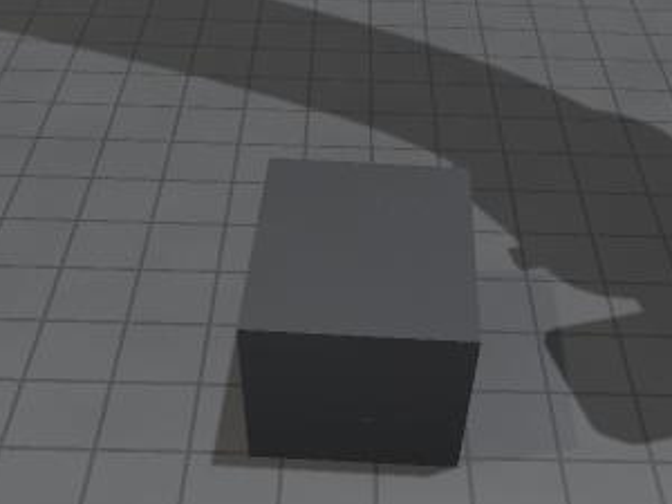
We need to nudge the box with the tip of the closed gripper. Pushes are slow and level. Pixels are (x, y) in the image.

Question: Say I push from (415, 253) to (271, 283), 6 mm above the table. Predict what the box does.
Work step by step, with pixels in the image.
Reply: In the image, it goes mostly left.
The center of mass is at (361, 309). Projected to the push's height, it's at (359, 351).
The push's line passes above the center of mass.
Pushing left, above the center of mass, turns it counterclockwise.
Answer: It slides, and turns counterclockwise by about 20° (seen from above).
